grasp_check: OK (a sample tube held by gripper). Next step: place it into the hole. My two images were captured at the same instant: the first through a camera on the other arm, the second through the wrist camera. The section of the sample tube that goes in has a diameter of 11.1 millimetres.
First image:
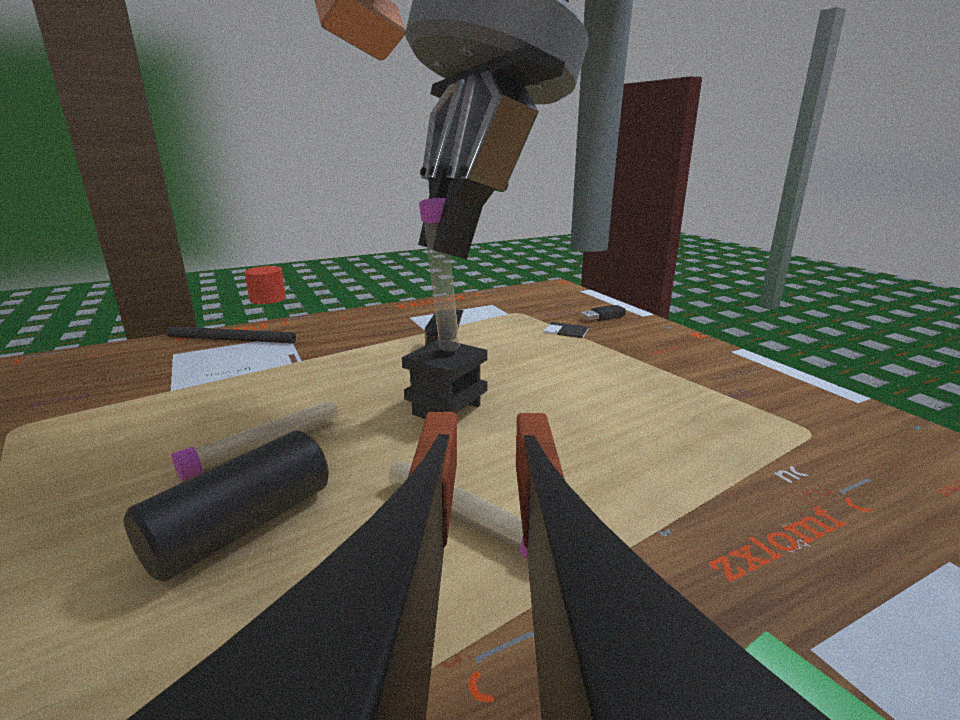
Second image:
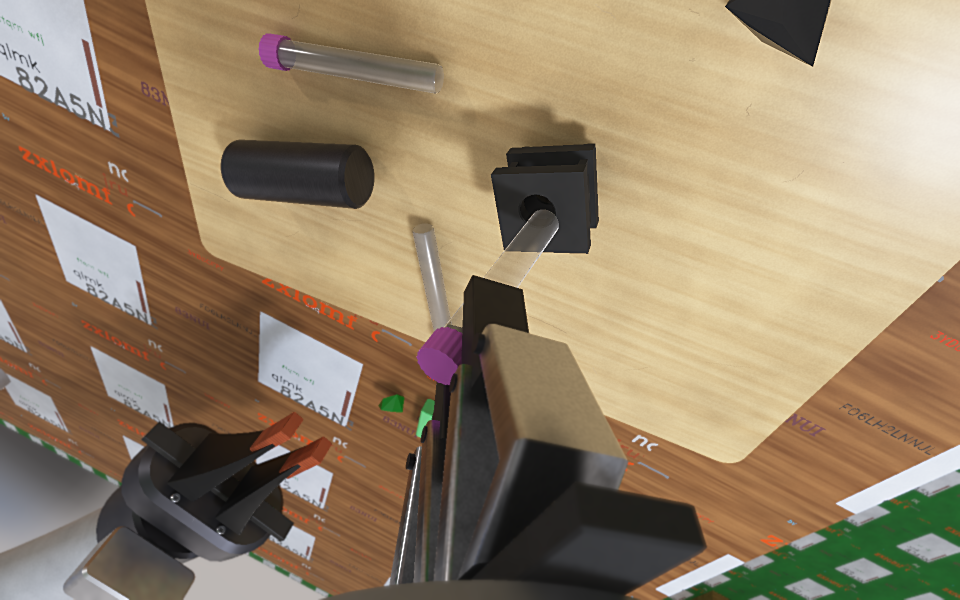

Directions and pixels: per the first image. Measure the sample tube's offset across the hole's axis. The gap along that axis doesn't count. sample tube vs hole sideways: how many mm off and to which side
4 mm, right
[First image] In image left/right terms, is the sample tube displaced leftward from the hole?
No
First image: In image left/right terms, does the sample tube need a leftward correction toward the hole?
Yes
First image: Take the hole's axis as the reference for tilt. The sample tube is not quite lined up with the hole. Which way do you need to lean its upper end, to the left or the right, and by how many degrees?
To the right, 4°
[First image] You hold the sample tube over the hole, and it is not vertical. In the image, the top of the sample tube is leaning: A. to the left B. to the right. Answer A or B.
A
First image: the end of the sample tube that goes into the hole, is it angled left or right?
right
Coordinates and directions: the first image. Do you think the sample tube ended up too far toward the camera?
No
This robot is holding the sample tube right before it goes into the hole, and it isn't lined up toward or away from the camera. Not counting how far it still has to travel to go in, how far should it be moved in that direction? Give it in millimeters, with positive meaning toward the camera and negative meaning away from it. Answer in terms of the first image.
+2 mm
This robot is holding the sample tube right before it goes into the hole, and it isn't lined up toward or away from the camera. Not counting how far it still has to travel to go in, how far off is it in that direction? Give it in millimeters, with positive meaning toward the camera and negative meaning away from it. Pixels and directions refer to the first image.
-2 mm
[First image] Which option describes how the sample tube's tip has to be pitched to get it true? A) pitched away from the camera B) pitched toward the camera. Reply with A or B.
B
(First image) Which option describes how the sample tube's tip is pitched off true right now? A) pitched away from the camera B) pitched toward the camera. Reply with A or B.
A
